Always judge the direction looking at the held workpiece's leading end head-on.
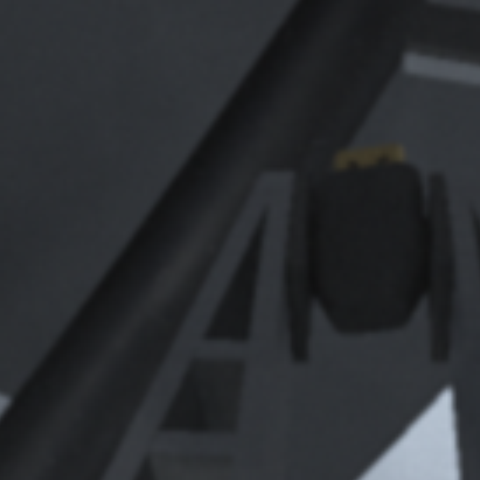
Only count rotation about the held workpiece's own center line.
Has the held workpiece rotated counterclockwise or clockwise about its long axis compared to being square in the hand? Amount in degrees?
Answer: Clockwise, 9.6°
